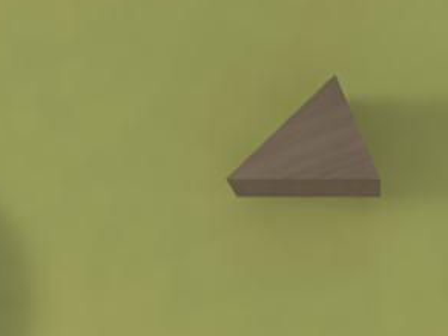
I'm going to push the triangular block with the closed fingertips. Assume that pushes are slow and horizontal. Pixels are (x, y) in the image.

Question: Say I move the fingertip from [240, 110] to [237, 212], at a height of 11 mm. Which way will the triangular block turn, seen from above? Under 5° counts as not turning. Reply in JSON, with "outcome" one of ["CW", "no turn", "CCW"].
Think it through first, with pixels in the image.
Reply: In the image, it goes mostly down.
The center of mass is at [316, 154]. Projected to the push's height, it's at [317, 158].
The push's line passes left of the center of mass.
Pushing down, left of the center of mass, turns it counterclockwise.
Answer: {"outcome": "CCW"}
